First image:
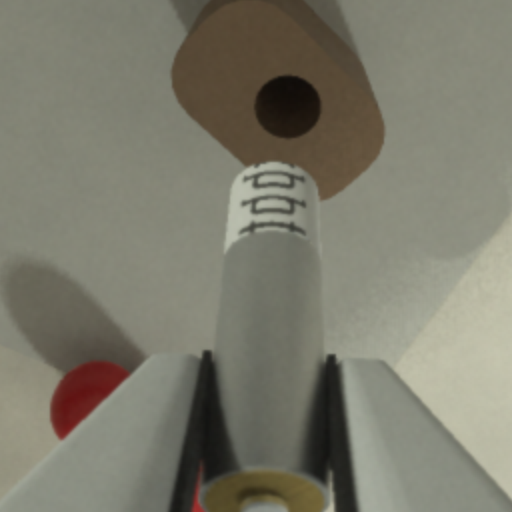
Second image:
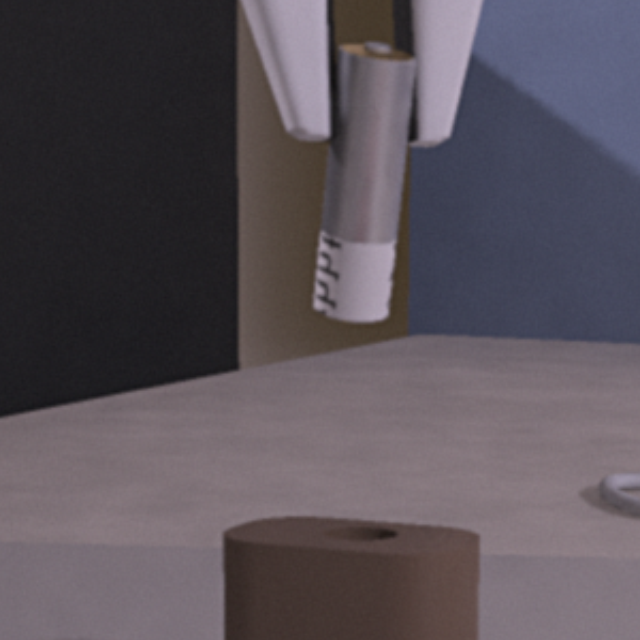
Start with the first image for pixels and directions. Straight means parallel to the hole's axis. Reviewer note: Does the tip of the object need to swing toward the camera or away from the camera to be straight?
The tip needs to swing 15° away from the camera.
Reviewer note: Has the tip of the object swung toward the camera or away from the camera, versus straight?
The tip has swung 15° toward the camera.
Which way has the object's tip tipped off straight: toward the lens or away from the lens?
Toward the lens, by 15°.
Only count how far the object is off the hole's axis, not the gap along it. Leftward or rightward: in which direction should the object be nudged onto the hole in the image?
Rightward
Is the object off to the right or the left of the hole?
It's off to the left.
